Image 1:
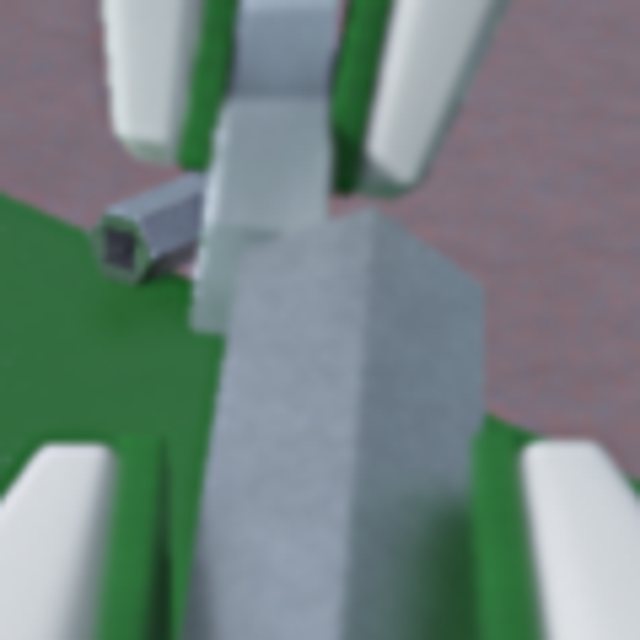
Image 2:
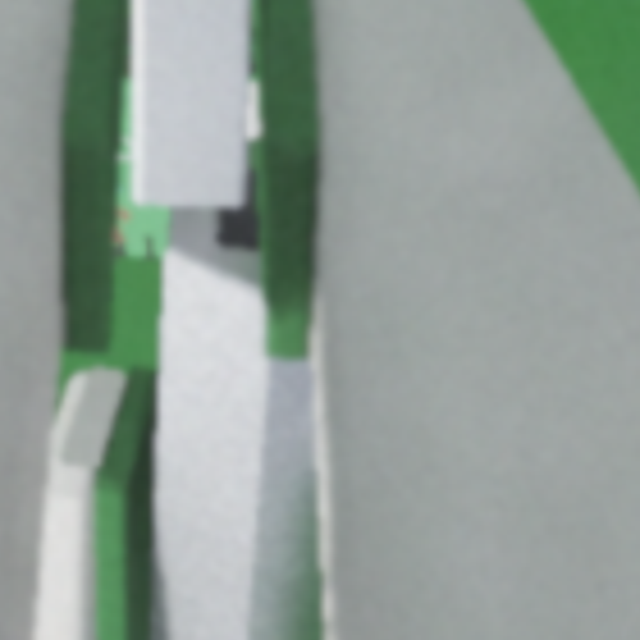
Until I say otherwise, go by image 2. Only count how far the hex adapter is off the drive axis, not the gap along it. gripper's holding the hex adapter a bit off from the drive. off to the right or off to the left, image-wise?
to the right
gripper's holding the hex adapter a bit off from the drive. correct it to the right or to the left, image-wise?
to the left
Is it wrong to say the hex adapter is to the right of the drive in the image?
No
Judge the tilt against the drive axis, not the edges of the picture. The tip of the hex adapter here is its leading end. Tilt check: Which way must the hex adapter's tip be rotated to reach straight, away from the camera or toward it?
The tip must be rotated 4° away from the camera.
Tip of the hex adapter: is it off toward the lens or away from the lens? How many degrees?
Toward the lens, 4°
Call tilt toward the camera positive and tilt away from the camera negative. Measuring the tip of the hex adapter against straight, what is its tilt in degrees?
+4°
